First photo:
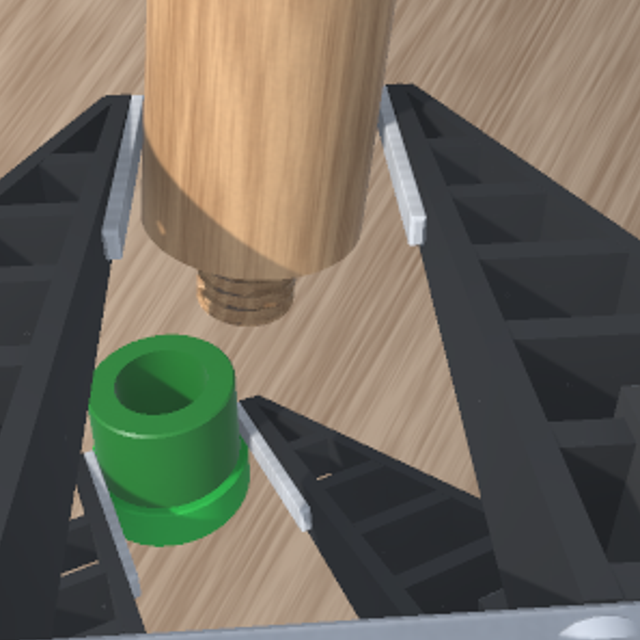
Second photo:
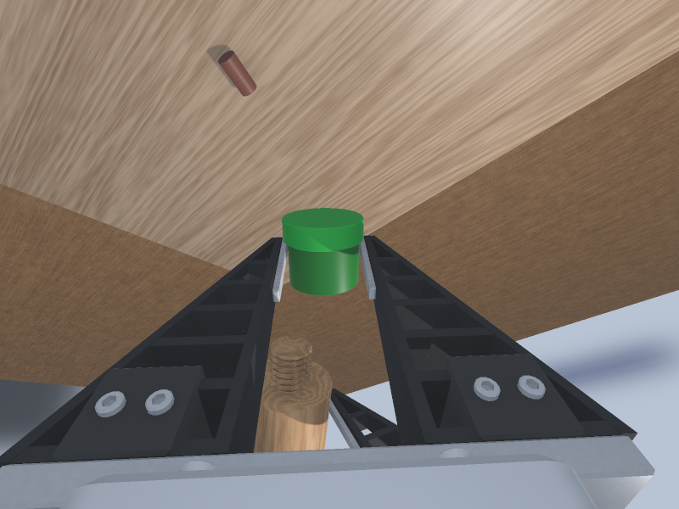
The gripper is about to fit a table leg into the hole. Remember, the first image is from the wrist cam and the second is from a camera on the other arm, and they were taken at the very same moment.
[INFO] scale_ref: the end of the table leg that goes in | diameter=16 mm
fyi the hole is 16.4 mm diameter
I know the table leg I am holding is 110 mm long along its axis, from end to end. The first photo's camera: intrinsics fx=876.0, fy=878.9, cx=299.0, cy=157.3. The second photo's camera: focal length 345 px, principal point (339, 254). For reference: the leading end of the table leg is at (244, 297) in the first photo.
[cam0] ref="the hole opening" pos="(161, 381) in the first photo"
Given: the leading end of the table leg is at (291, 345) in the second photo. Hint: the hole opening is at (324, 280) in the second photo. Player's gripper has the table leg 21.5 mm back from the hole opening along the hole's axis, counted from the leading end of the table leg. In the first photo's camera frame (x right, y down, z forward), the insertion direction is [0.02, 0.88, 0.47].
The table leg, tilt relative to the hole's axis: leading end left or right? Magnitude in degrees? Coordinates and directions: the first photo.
Left, 7 degrees
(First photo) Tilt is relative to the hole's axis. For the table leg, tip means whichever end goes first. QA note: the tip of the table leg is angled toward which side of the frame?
Left
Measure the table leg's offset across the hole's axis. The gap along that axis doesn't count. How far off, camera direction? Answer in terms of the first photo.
7.2 mm too close to the camera.
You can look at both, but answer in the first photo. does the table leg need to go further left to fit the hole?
yes
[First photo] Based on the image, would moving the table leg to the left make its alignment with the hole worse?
No
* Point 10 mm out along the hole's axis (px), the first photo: (155, 336)
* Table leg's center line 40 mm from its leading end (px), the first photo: (265, 65)
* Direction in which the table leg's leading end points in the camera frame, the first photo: [-0.10, 0.87, 0.47]
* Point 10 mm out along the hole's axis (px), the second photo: (324, 303)
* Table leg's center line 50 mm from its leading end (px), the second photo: (284, 450)
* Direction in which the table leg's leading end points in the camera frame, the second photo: [0.10, -0.95, -0.29]
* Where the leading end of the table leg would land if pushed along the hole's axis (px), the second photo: (288, 294)
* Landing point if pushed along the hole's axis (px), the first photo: (250, 398)
